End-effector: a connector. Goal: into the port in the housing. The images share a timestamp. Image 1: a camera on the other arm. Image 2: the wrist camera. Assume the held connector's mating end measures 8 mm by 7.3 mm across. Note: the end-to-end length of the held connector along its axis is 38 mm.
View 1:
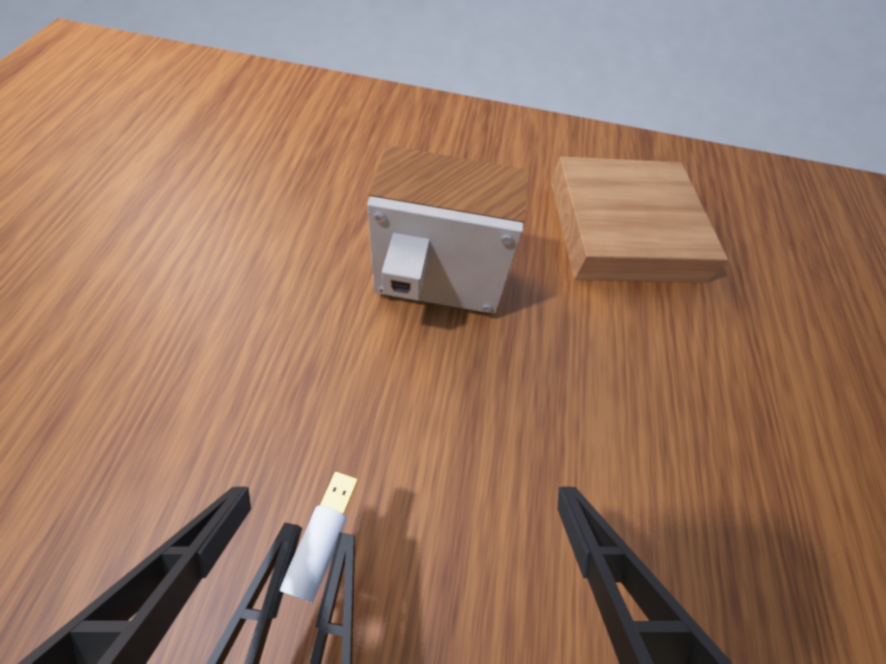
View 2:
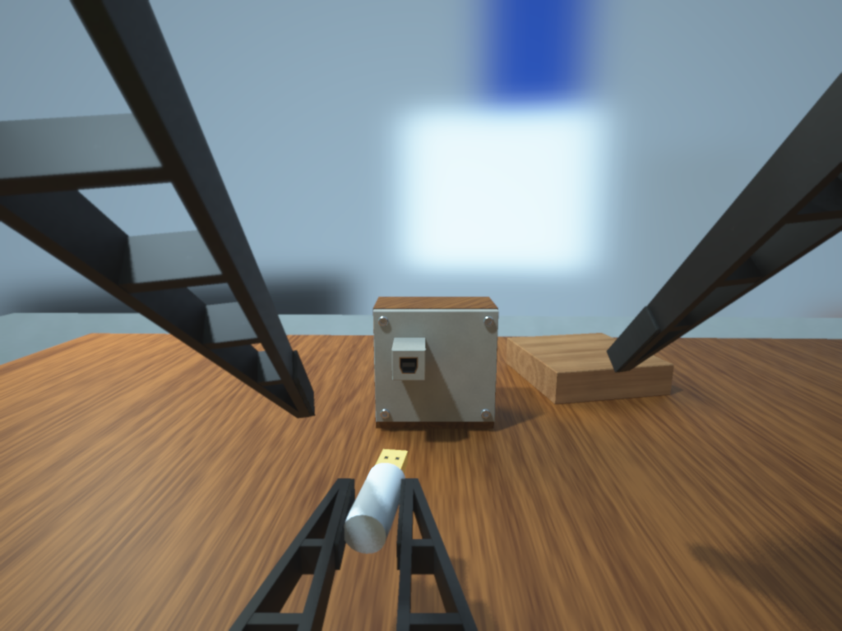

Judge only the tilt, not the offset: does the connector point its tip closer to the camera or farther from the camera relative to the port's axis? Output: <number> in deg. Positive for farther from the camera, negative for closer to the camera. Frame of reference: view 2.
2

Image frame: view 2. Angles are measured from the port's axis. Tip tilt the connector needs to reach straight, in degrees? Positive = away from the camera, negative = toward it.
-2°
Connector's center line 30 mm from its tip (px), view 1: [308, 568]

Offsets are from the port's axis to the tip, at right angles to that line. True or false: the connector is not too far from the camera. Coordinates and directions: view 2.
False

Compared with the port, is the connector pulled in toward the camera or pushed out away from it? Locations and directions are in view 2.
Pushed out
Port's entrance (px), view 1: [400, 286]
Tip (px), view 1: [347, 478]
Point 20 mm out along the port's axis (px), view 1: [391, 323]
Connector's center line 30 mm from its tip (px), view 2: [372, 514]
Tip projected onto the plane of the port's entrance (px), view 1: [396, 291]

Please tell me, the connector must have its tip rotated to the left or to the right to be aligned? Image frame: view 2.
To the left.

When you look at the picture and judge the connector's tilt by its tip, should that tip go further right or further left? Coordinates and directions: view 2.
The tip should go further left.
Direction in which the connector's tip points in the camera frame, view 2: [0.15, -0.17, 0.97]
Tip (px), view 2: [395, 460]
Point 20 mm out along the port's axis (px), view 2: [407, 379]
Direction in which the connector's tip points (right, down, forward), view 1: [0.29, -0.77, 0.57]
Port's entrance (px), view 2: [408, 365]
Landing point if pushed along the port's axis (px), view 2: [404, 372]

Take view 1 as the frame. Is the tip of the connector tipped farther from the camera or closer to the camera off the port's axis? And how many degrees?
Farther, 1°

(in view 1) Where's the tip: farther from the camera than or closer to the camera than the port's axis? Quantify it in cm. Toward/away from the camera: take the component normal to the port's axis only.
Farther, 0.40 cm

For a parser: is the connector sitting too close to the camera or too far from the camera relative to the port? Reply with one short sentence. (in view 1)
It is too far from the camera.
